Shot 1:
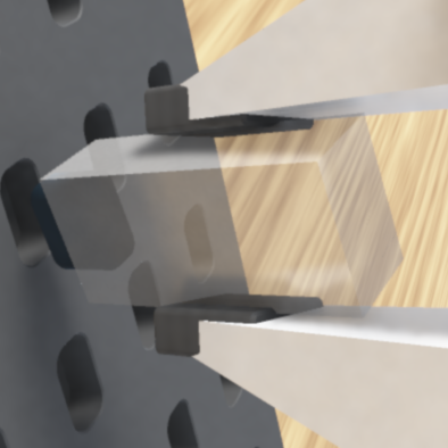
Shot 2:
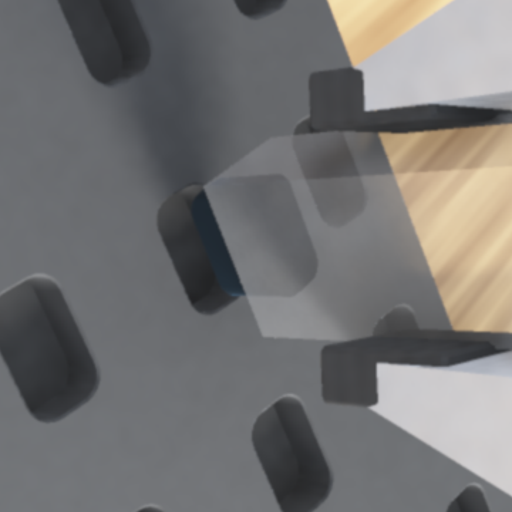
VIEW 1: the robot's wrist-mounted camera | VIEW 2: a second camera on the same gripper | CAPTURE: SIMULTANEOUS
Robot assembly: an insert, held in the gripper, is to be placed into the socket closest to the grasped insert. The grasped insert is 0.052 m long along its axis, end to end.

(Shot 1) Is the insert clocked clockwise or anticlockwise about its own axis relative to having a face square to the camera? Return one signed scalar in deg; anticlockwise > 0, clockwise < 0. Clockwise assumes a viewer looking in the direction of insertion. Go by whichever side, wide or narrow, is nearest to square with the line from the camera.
28

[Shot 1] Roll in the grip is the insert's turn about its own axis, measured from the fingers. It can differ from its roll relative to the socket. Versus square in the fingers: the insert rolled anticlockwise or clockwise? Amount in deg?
Anticlockwise, 26 deg

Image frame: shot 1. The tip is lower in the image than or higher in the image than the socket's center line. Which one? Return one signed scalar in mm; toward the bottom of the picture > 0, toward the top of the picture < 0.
1.4

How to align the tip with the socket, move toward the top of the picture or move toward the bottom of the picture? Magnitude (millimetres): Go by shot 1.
Up, 1.4 mm

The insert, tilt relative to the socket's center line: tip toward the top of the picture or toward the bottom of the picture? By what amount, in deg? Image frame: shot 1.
Down, 1 deg

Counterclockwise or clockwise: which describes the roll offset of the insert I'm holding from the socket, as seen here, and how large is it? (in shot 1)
Counterclockwise, 2°.

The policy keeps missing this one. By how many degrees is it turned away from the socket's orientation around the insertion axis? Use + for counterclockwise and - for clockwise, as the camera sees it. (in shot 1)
2°

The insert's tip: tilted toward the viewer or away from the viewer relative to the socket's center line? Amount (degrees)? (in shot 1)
Away, 10 deg

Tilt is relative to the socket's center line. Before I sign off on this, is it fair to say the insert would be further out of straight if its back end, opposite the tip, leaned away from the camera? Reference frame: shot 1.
No

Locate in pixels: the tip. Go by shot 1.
(58, 221)

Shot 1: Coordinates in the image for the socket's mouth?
(29, 212)

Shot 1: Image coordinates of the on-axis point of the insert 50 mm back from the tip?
(346, 214)

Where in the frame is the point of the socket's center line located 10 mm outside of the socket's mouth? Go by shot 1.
(80, 211)

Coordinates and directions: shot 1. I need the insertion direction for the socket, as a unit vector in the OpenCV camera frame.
[-0.87, 0.04, 0.49]

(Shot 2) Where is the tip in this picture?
(224, 237)

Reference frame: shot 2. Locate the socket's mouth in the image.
(203, 248)

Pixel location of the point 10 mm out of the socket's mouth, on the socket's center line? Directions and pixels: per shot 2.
(249, 247)

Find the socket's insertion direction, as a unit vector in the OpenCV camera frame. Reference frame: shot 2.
[-0.66, 0.07, 0.75]

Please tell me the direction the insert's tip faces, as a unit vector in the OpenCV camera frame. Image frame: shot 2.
[-0.78, 0.06, 0.63]

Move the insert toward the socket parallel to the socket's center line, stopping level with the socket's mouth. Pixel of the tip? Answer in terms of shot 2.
(200, 238)

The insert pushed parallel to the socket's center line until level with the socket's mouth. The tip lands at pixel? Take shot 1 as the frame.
(30, 221)

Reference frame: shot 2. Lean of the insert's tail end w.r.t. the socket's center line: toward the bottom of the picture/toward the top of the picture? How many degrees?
Down, 1 deg
